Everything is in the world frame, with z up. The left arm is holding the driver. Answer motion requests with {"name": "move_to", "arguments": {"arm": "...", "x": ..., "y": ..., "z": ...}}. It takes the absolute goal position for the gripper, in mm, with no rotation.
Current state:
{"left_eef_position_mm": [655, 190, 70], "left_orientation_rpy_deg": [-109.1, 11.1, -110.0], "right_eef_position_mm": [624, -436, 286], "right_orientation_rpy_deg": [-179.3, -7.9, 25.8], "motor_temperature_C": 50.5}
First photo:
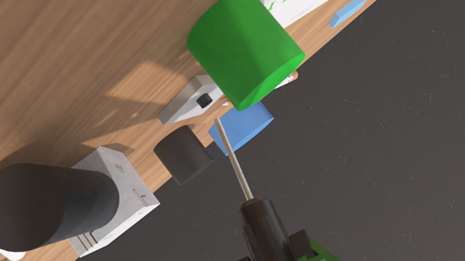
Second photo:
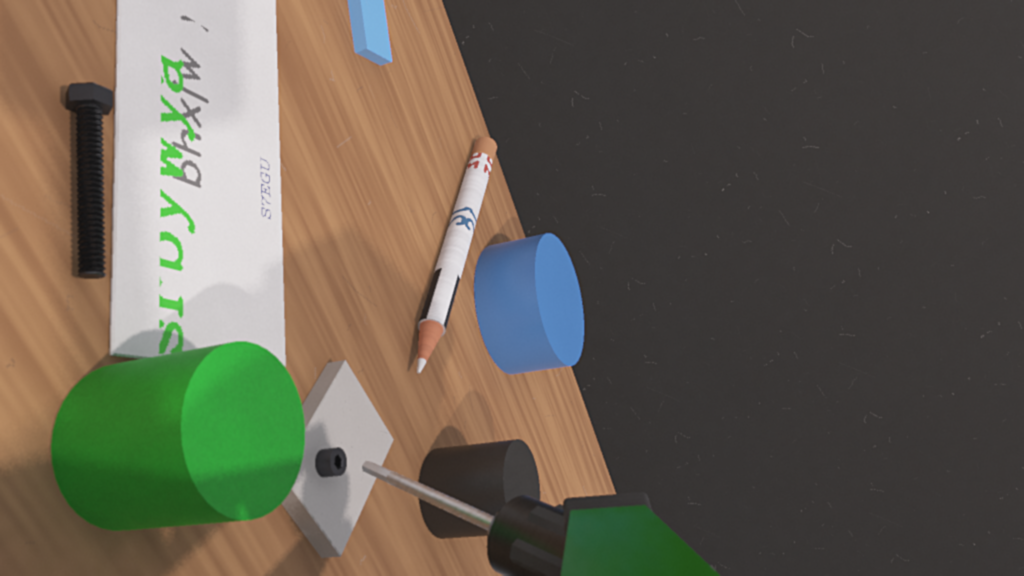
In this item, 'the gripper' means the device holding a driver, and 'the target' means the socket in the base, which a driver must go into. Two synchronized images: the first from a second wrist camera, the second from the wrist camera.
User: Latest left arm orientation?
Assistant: [-109.1, 11.1, -110.0]
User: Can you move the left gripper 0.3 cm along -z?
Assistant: {"name": "move_to", "arguments": {"arm": "left", "x": 655, "y": 190, "z": 67}}
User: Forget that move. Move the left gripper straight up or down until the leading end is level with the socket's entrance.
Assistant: {"name": "move_to", "arguments": {"arm": "left", "x": 655, "y": 190, "z": 61}}
